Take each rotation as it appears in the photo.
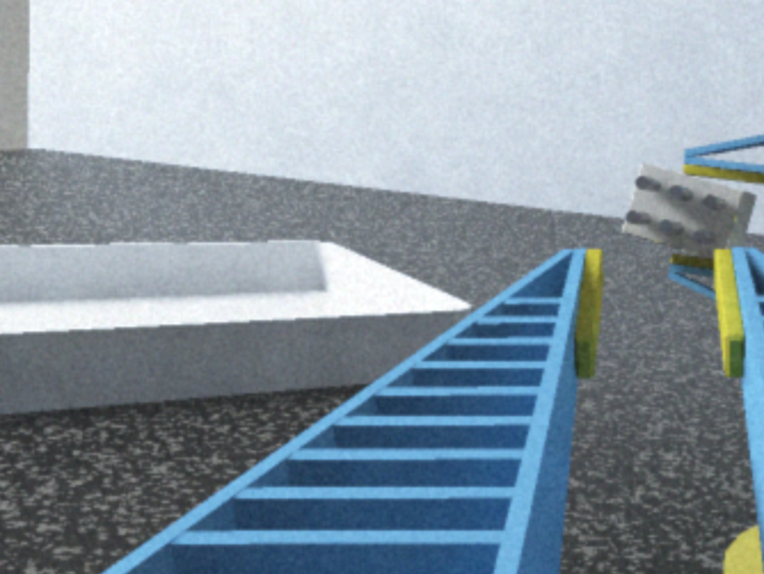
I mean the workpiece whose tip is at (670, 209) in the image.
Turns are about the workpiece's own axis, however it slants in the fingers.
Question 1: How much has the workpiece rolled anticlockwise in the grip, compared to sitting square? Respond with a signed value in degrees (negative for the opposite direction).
-8
